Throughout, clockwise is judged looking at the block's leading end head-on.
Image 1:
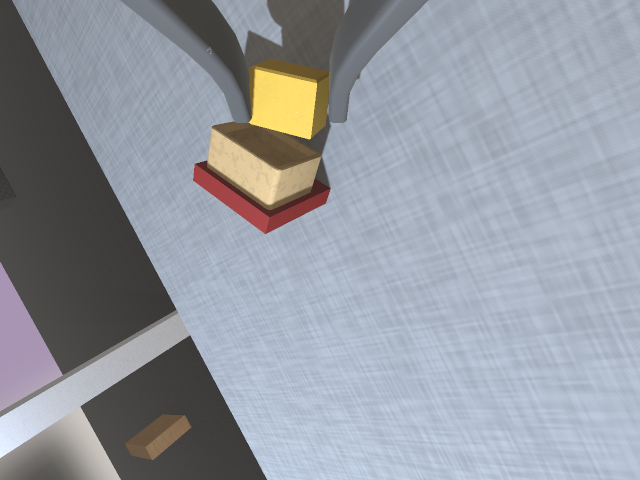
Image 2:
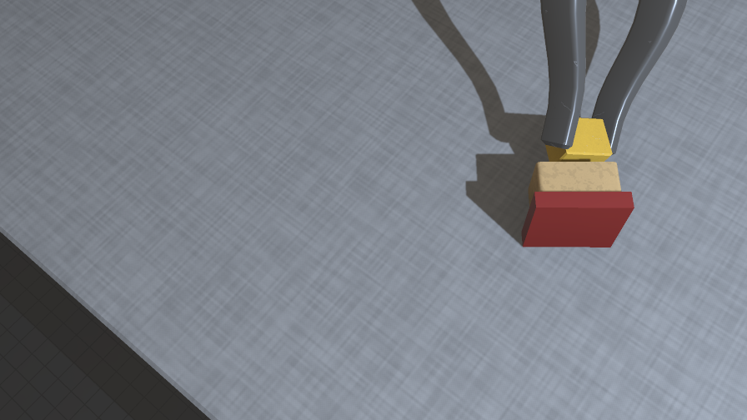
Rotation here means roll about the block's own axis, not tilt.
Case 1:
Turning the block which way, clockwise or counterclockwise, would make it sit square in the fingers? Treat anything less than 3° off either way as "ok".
Clockwise

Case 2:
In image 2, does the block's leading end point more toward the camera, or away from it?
Toward
